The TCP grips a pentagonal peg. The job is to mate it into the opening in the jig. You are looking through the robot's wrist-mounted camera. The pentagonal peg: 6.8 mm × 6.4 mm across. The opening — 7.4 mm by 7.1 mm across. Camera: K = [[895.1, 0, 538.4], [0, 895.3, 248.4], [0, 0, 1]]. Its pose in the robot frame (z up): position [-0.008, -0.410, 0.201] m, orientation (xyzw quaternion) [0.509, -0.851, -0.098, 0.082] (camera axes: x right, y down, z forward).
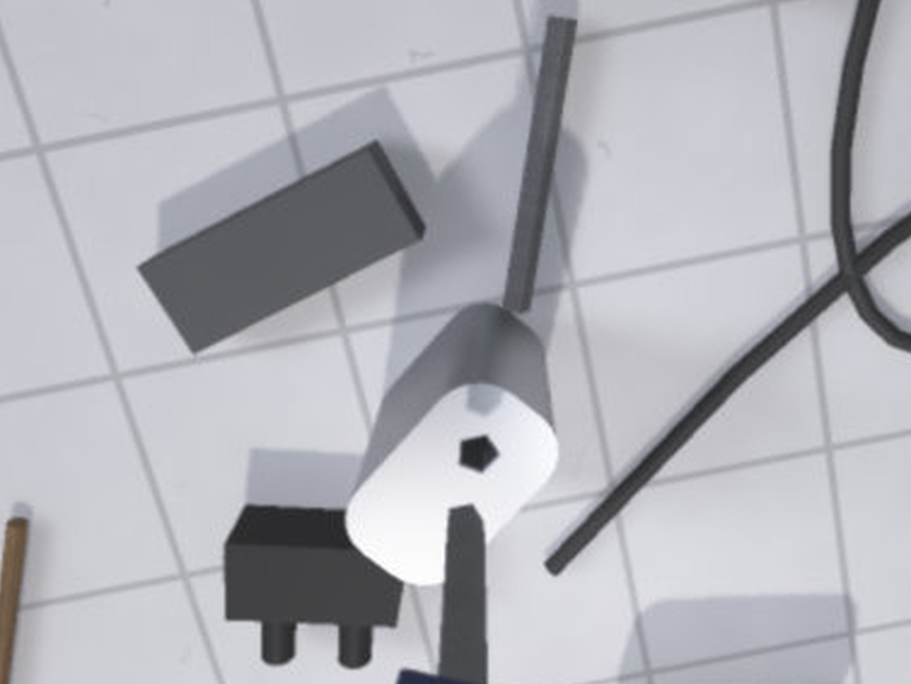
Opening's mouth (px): (478, 453)
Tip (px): (464, 520)
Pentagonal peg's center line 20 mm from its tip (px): (462, 589)
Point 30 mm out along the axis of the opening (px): (472, 545)
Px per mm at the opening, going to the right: 5.4
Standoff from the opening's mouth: 15.8 mm
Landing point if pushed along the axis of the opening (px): (467, 474)
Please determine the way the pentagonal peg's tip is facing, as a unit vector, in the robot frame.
[-0.02, 0.04, -1.00]
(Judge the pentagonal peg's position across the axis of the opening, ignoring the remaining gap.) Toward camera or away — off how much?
4.4 mm away from the camera.
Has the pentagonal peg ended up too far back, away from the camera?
Yes
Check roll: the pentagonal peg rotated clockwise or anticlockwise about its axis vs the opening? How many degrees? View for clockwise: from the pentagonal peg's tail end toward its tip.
2 degrees clockwise
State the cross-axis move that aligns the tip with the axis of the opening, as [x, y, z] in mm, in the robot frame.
[2.8, -3.8, 0.0]
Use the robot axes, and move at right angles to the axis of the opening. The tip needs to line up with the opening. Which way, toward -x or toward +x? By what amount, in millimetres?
2.8 mm +x
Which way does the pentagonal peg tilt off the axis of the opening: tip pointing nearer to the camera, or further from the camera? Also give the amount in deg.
2 degrees further
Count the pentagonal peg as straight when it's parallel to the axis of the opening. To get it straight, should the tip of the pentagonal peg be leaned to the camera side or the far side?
Lean it 2° to the camera side.
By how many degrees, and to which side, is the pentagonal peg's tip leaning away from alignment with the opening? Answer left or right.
2 degrees, left
